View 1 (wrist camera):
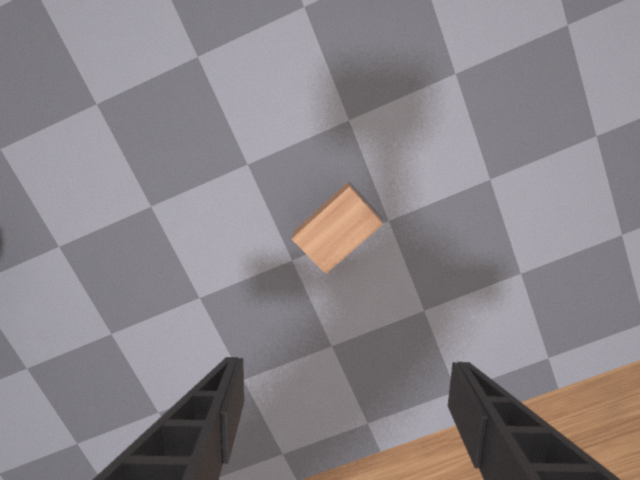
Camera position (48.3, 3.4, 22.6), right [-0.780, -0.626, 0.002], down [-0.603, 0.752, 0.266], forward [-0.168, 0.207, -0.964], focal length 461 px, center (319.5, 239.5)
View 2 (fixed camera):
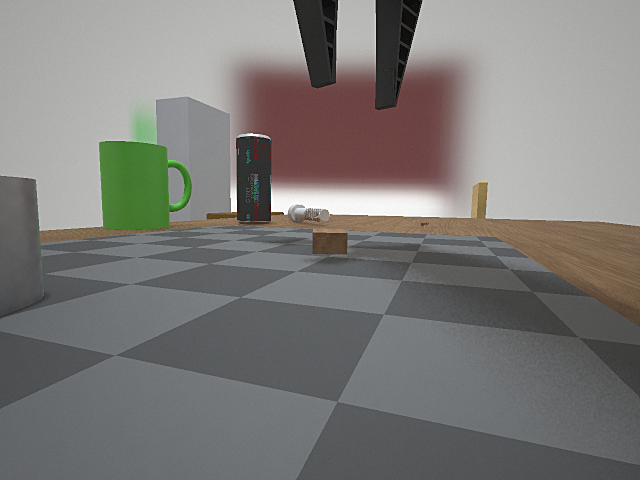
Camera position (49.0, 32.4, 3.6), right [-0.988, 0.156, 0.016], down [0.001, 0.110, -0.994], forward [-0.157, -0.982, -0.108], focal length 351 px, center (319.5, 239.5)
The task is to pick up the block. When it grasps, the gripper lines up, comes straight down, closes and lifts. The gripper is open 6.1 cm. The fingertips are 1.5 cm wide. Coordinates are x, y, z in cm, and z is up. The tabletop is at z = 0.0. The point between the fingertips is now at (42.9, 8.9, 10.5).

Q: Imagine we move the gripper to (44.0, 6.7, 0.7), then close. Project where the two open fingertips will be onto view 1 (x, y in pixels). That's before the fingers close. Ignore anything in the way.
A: (284, 222) and (409, 225)

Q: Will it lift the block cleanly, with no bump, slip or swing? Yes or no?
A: Yes
